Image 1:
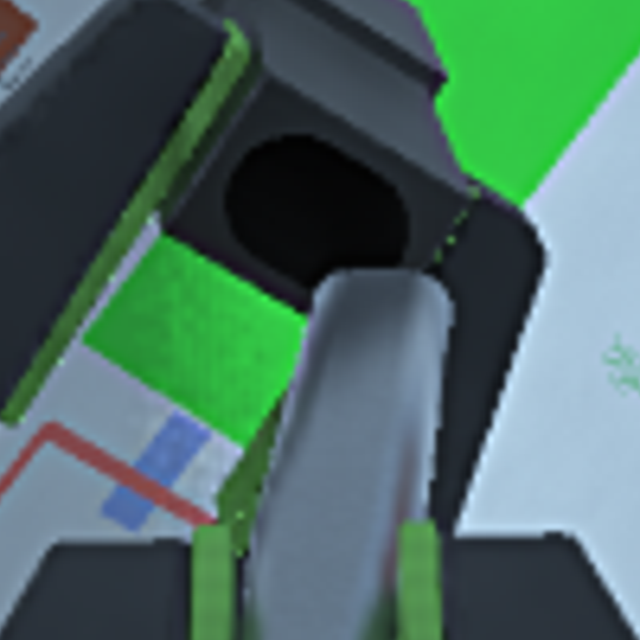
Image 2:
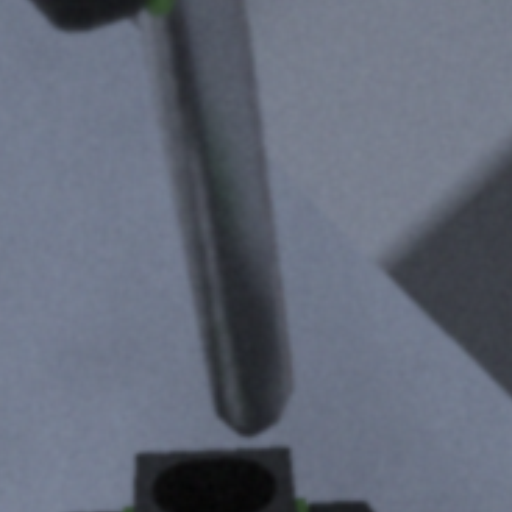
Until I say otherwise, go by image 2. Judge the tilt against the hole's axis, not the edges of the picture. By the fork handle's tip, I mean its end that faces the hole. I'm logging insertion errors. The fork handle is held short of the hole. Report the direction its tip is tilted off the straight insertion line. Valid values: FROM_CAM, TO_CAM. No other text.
FROM_CAM
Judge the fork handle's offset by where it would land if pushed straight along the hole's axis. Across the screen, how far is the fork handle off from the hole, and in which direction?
5.0 mm to the right
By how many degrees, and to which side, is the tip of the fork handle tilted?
6° to the right
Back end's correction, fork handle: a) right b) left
a
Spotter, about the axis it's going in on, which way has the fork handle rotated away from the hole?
Counterclockwise
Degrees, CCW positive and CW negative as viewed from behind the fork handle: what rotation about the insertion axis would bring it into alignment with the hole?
-34°
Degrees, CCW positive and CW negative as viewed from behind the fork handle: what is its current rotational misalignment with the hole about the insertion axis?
34°
